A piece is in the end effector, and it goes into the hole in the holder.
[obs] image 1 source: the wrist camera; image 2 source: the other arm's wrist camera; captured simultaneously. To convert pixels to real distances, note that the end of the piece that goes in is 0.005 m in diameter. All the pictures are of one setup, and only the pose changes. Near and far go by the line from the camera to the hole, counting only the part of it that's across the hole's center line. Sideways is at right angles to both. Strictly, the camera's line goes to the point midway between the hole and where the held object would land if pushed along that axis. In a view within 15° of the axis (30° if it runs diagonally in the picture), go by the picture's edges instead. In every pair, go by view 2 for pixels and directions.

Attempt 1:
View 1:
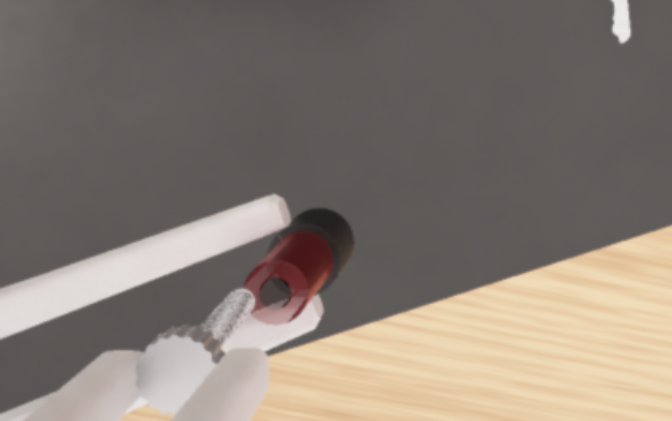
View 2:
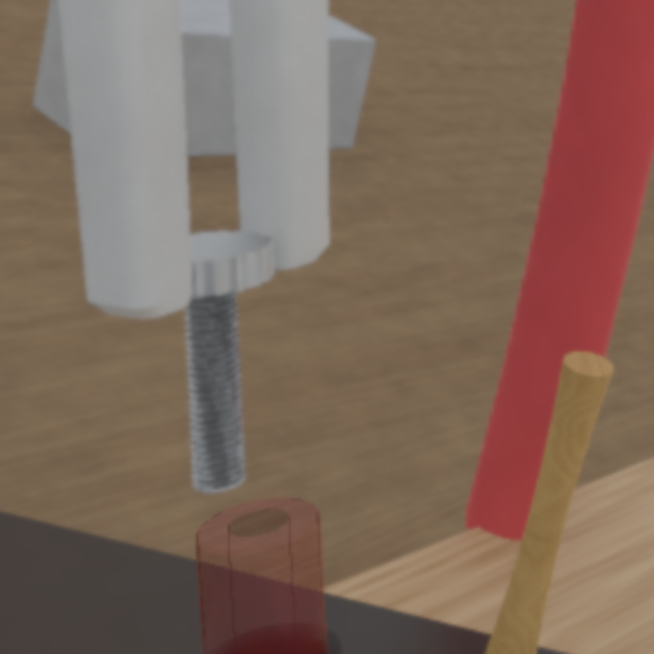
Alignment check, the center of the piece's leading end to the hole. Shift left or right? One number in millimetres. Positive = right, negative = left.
3.5
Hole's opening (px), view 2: (258, 522)
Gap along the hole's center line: 6.1 mm

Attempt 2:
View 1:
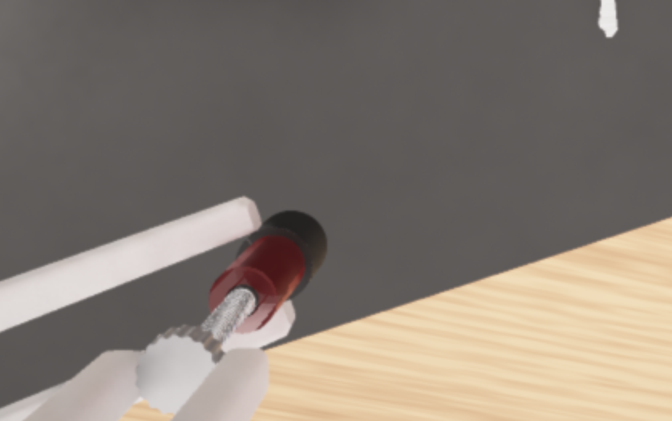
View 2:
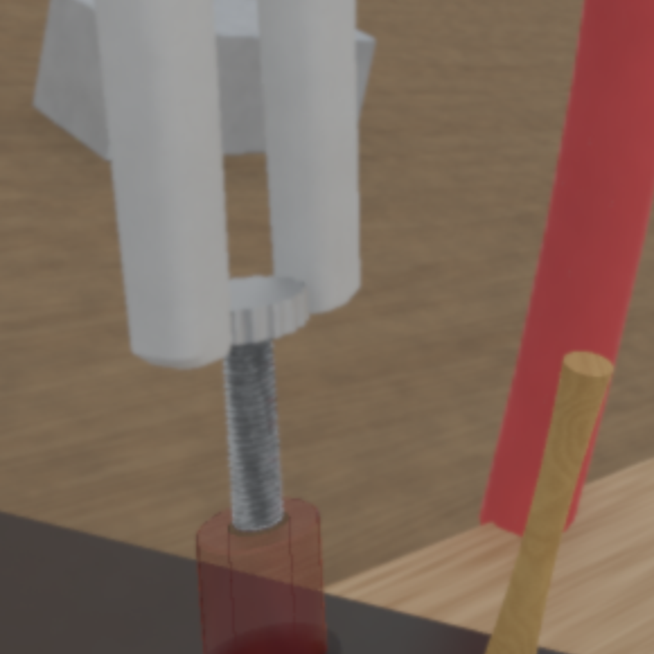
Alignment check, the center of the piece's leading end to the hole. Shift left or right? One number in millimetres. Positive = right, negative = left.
0.0
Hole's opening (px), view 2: (258, 522)
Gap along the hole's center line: 0.1 mm

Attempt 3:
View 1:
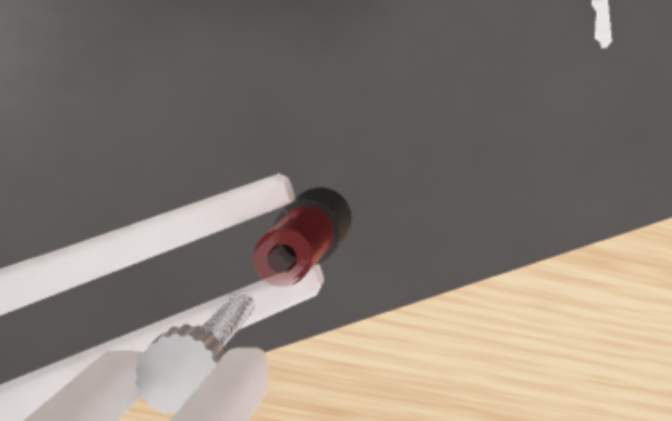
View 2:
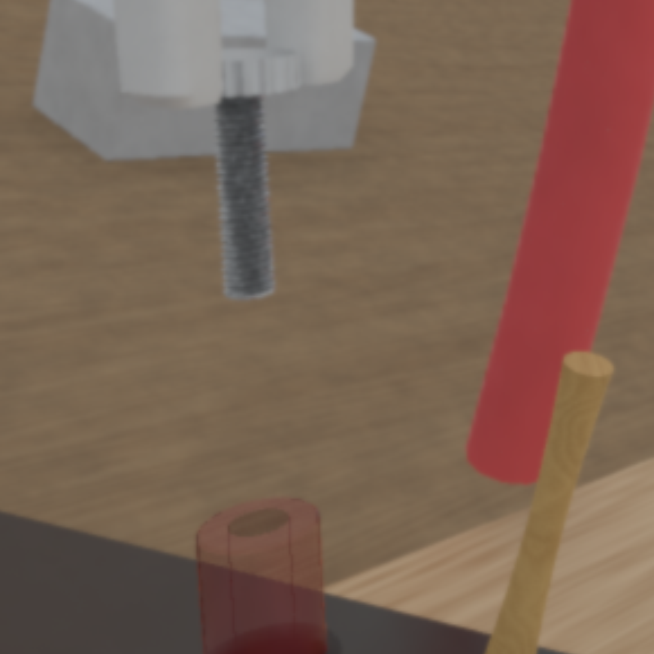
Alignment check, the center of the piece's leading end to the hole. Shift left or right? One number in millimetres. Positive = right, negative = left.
-0.5
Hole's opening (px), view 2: (258, 522)
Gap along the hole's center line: 25.2 mm

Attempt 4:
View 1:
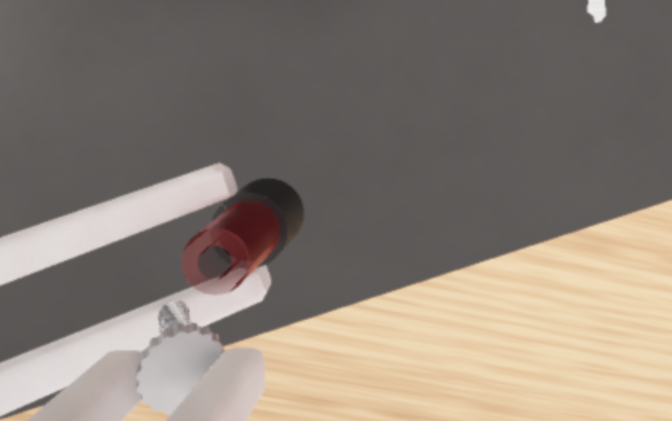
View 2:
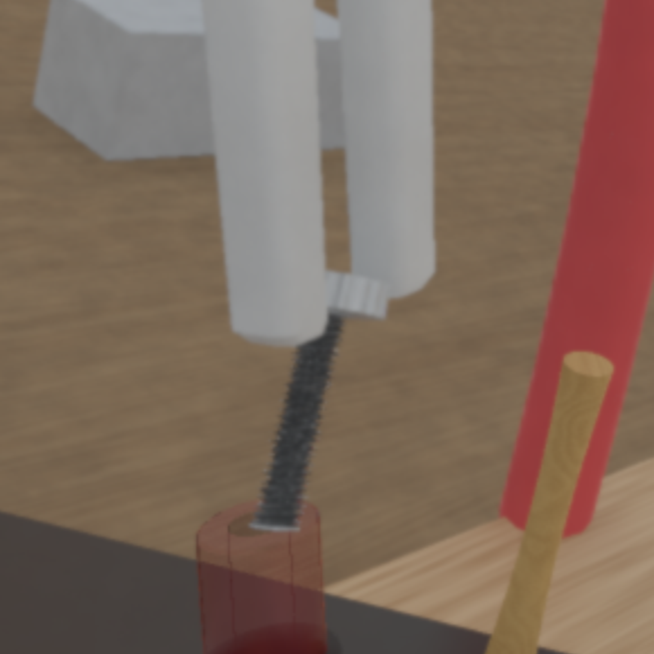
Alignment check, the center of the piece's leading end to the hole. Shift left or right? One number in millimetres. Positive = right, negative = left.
-1.5
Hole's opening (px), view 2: (258, 522)
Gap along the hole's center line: 3.5 mm

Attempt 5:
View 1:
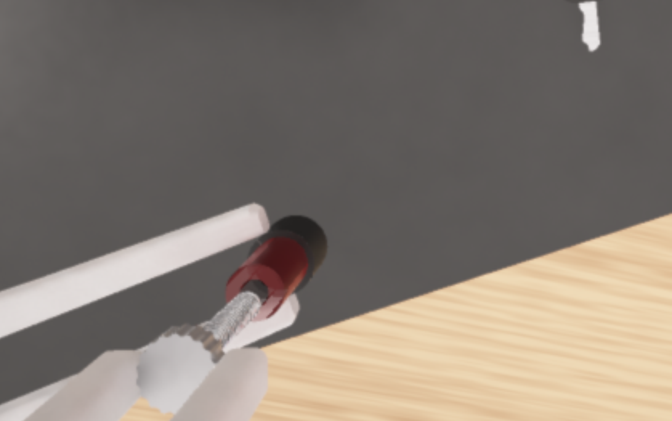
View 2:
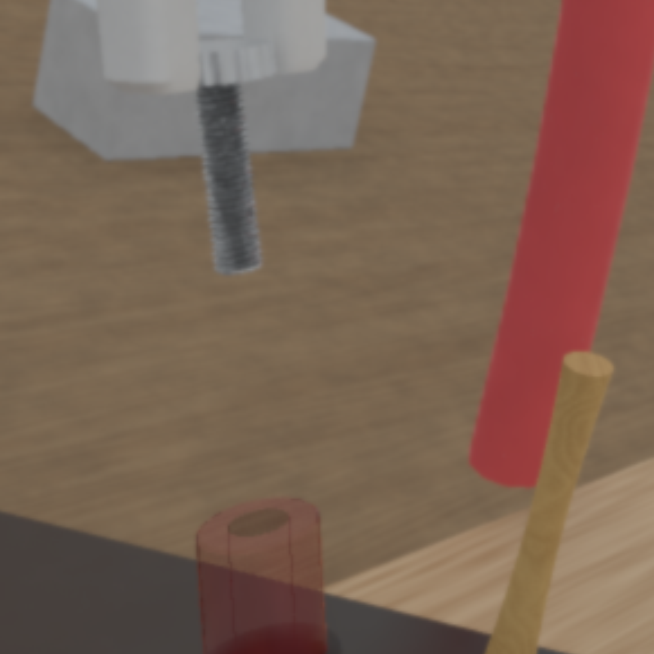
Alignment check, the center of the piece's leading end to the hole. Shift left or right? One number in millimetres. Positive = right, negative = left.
0.4
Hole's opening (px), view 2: (258, 522)
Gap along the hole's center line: 25.2 mm
